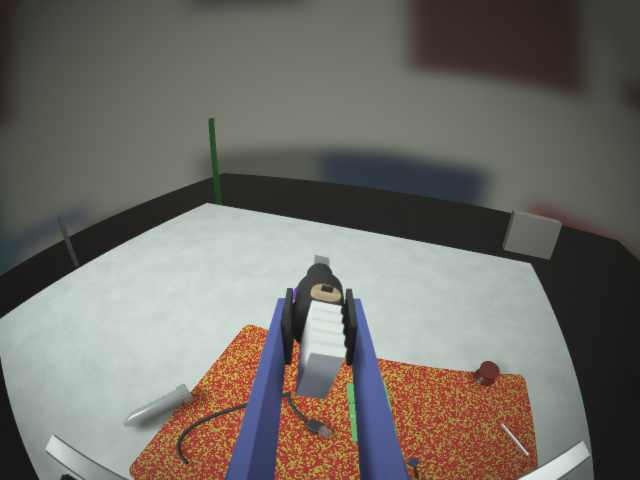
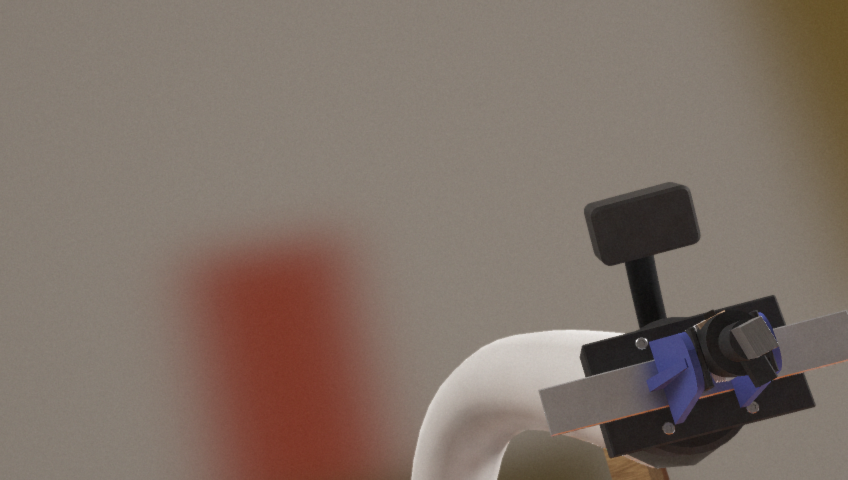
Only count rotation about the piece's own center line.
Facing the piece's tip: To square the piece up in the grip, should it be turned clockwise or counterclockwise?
Clockwise

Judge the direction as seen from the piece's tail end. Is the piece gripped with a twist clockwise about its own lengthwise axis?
Yes
